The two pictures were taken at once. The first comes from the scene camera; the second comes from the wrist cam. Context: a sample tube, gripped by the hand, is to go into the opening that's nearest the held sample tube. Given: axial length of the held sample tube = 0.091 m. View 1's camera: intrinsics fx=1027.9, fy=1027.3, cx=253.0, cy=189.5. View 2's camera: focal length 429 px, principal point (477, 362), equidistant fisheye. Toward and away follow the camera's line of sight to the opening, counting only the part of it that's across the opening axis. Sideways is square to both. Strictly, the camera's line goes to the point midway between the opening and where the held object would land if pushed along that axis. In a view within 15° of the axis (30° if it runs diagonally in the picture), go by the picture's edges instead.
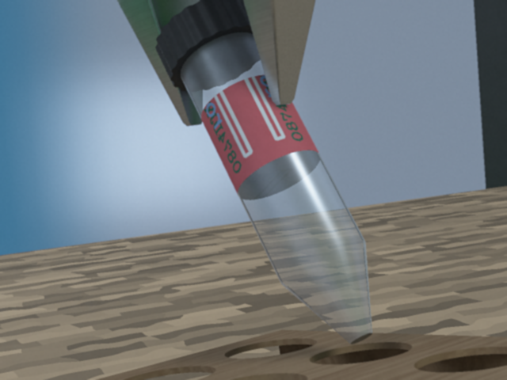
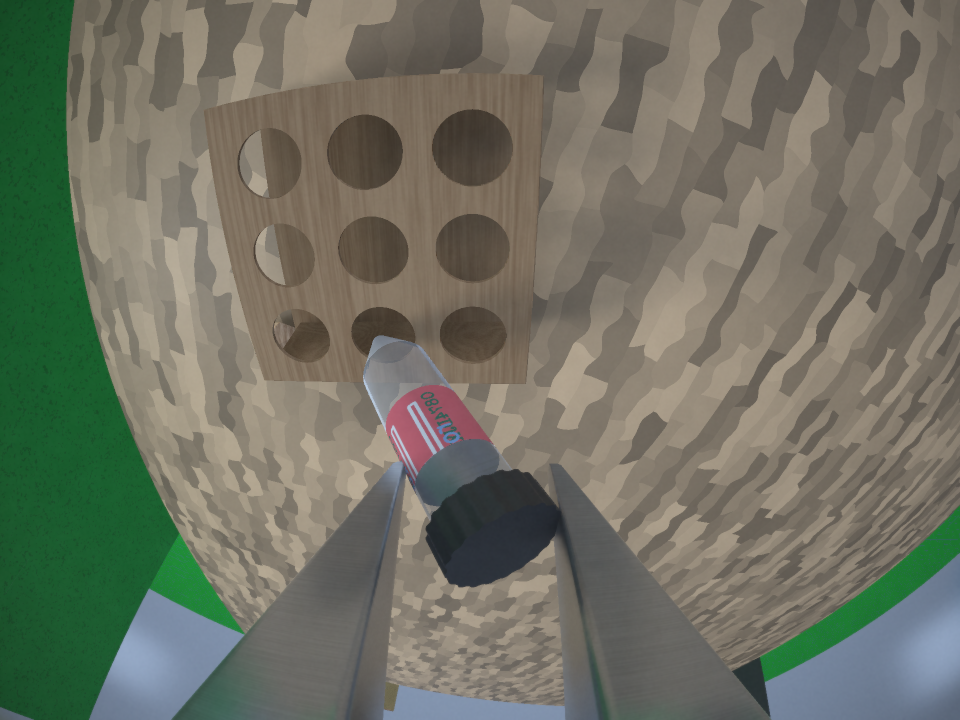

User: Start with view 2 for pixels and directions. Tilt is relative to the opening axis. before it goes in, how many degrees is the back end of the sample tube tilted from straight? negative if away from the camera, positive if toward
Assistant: +12°

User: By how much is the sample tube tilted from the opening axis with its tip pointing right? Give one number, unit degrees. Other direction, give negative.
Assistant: -24

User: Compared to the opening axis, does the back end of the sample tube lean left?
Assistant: no
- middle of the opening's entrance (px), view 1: (360, 352)
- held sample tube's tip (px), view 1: (361, 338)
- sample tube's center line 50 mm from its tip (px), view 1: (271, 159)
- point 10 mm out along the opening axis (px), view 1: (354, 310)
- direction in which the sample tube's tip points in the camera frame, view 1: [0.41, 0.84, -0.34]
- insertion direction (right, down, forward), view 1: [0.14, 0.99, 0.01]
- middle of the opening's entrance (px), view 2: (382, 336)
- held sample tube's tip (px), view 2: (380, 342)
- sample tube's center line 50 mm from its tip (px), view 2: (430, 429)
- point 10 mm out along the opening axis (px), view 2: (377, 351)
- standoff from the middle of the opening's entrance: 3.3 mm
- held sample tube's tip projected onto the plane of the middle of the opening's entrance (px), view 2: (381, 337)
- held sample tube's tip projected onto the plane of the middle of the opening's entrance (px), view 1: (363, 352)
